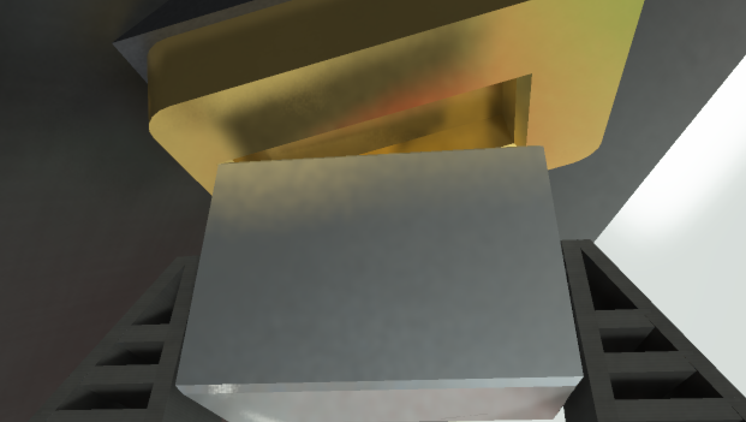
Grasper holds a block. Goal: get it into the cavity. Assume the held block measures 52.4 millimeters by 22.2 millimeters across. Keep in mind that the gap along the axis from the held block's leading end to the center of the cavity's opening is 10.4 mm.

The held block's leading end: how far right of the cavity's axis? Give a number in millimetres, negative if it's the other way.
-1.6
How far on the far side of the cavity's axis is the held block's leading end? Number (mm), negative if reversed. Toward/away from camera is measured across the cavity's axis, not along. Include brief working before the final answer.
Leading end at (384, 188), cavity at (385, 158)
Gap along the axis ≈ 10.4 mm
Pushed straight in, it lands at (372, 140)
Its miss has a component of 20.5 px towards the camera
Scale that way ≈ 2.8 px/mm
Offset = 20.5 / 2.8 = 7.3 mm
Final answer: -7.3
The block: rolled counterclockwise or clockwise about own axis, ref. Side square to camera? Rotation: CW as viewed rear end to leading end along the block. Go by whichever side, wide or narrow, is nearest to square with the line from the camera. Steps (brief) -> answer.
Across its leading end, its midline runs from (245, 195) to (529, 180)
Square to the camera, that would run from (241, 186) to (526, 189)
So it's rolled about 6° counterclockwise
Final answer: counterclockwise
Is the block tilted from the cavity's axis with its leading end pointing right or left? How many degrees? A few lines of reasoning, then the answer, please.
Leading end at (384, 188)
30 mm back along its center line: (382, 356)
If it were straight, that would be at (425, 355)
The difference has a component of 41.5 px left
At about 6.61 px/mm, that's 41.5 / 6.61 = 6.3 mm
Its rear end leans asin(6.3 / 30) = 12° that way, so its leading end points right
Final answer: right, 12°
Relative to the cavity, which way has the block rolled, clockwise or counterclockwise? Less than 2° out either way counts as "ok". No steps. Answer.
clockwise
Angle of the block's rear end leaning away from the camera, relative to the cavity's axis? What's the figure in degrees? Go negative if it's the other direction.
-5
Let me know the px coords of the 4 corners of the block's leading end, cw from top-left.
(226, 162), (536, 145), (523, 210), (261, 222)
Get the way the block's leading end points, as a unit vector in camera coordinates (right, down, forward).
[0.00, -0.85, 0.53]
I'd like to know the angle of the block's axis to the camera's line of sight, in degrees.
57°
